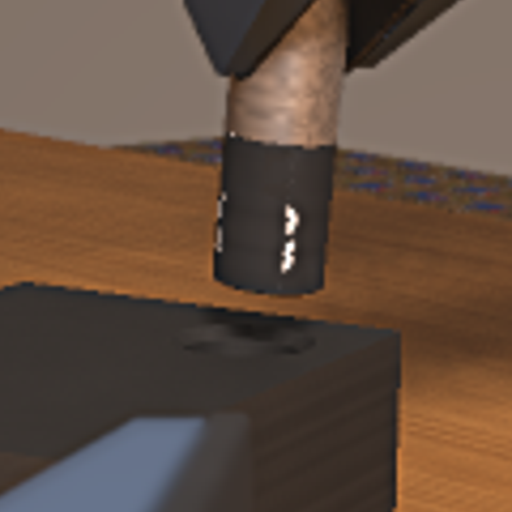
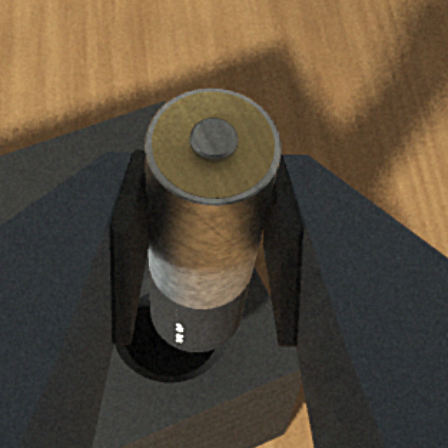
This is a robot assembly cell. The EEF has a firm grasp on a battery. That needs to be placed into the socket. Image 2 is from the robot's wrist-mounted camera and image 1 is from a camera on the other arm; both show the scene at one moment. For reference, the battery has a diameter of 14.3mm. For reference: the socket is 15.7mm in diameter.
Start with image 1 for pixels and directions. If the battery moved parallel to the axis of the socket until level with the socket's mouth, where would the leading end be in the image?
(266, 336)

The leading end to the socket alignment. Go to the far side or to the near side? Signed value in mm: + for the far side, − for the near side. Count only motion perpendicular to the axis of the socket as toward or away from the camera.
-2.5

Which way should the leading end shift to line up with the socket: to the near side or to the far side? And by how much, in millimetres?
near side, 2.5 mm

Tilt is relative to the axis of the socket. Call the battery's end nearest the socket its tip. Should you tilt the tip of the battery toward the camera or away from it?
toward

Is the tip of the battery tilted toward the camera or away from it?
away

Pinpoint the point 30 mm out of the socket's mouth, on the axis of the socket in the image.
(245, 105)

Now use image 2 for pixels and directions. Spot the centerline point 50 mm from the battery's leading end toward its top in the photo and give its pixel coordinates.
(213, 142)

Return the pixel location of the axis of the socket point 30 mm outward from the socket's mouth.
(168, 235)

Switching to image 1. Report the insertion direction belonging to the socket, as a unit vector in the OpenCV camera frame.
[-0.06, 0.95, 0.29]

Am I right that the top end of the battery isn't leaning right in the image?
No

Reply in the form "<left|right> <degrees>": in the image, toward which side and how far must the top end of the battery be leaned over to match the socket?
left 3.9

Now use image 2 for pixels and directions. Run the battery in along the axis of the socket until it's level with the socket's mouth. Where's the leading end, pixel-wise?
(195, 326)

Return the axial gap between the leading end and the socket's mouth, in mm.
7.1 mm

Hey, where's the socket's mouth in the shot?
(170, 326)

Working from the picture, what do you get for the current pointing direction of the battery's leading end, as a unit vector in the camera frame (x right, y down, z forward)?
[-0.05, 0.46, 0.89]

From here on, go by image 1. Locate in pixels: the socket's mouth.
(242, 340)

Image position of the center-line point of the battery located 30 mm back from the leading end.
(288, 49)

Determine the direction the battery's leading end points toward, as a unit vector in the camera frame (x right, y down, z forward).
[-0.13, 0.93, 0.33]

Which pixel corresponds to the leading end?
(267, 283)

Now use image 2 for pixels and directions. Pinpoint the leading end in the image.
(196, 308)

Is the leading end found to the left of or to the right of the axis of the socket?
right

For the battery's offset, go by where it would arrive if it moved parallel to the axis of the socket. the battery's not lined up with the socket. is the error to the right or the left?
to the right
